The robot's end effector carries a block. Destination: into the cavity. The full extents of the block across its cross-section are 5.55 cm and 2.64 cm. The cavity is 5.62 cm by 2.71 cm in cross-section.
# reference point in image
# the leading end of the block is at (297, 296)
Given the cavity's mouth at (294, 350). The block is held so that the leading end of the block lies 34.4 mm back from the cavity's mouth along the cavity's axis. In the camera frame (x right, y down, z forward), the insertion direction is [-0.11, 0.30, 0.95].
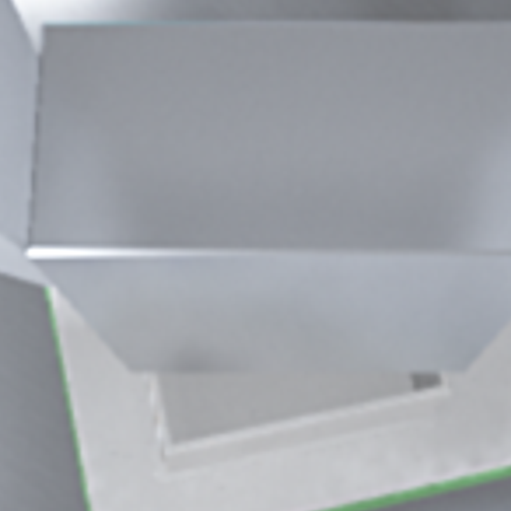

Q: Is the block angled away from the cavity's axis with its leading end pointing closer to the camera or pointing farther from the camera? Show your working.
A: If it were straight, the block would be seen about 21° from end-on
It's seen about 15° from end-on
Its back end leans 21 - 15 = 6° closer to the camera, so its leading end points farther from the camera
Final answer: Farther
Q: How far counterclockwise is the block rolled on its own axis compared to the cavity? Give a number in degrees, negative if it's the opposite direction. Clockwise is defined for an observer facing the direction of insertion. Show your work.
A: Across its leading end, its midline runs from (136, 296) to (458, 296)
Matched to the cavity, that would run from (139, 333) to (452, 259)
So it's rolled about 14° clockwise
Final answer: -14
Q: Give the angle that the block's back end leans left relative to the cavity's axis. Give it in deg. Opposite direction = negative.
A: +4
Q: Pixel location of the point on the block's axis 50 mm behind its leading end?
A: (297, 191)
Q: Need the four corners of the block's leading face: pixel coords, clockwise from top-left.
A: (138, 224), (456, 224), (461, 370), (133, 370)
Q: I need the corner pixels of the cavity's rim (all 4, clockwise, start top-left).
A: (143, 315), (407, 263), (443, 385), (171, 445)
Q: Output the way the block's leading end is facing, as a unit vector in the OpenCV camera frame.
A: [0.00, 0.22, 0.98]
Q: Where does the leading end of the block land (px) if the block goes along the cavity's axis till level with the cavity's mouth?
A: (278, 353)
